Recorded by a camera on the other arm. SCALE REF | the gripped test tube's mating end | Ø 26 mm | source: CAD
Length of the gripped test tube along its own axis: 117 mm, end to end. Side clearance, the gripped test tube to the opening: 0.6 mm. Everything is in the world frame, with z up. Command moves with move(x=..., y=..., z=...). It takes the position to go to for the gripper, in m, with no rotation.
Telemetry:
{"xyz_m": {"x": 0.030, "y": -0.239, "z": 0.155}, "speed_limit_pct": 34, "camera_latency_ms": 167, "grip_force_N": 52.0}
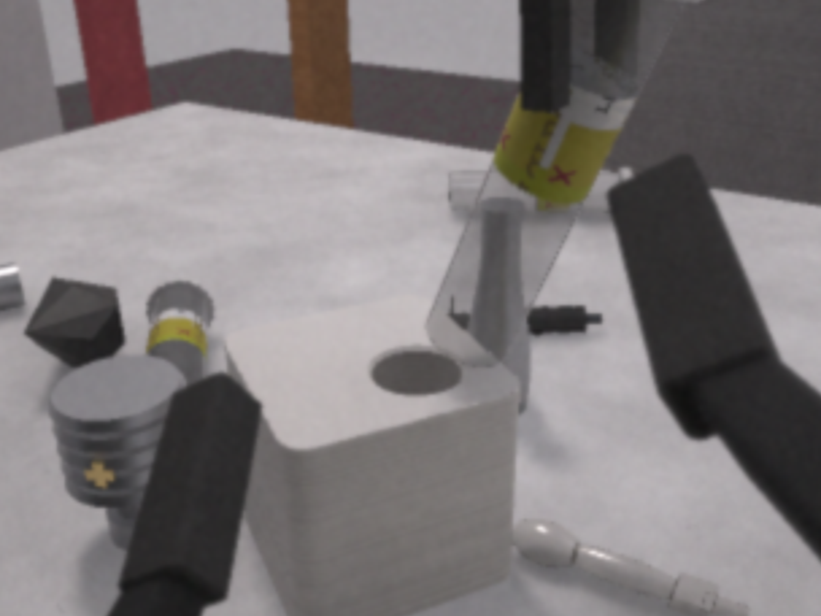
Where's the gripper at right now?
{"x": 0.030, "y": -0.239, "z": 0.155}

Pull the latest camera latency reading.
167 ms
